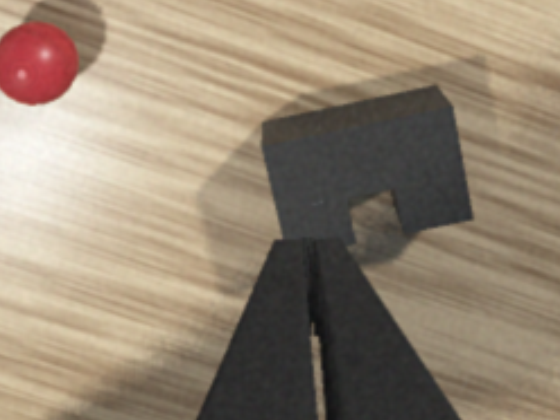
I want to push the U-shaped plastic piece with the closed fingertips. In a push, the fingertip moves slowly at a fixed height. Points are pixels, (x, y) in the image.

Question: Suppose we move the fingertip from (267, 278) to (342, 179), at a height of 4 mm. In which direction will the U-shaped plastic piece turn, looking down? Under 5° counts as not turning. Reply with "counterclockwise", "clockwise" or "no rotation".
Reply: clockwise
